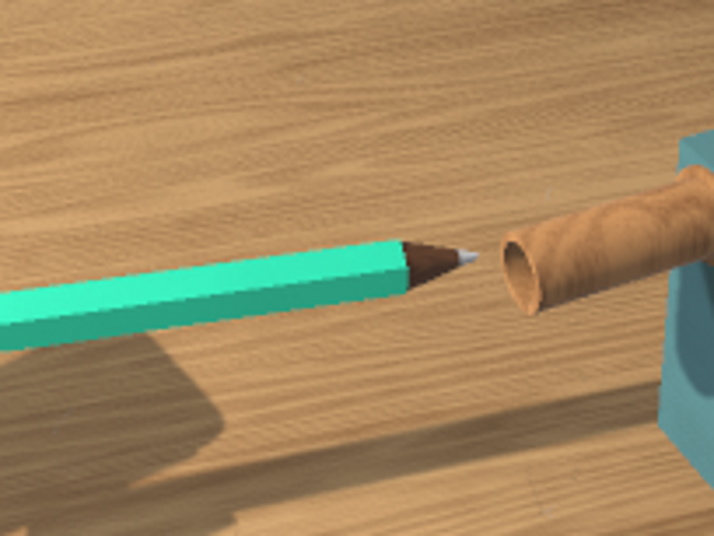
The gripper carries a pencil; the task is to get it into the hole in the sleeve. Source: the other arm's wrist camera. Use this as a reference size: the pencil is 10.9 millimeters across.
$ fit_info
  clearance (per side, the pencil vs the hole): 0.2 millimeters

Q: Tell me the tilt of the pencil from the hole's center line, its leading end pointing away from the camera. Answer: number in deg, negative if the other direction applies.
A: -5
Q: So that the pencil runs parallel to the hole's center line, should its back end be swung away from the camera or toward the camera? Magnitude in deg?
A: Toward, 5 degrees
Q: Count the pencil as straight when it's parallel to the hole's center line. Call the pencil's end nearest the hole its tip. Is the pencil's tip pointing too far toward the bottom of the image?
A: Yes
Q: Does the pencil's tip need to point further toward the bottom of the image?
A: No
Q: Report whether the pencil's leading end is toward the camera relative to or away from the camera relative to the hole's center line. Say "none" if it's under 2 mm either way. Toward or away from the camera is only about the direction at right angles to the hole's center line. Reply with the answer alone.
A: Away
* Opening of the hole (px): [519, 273]
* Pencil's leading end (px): [477, 255]
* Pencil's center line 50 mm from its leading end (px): [199, 294]
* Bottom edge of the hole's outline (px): [529, 305]
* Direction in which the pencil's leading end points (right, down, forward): [0.96, -0.10, 0.26]
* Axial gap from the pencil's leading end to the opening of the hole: 1.6 mm
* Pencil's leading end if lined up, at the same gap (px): [511, 275]
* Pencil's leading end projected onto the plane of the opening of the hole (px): [485, 253]
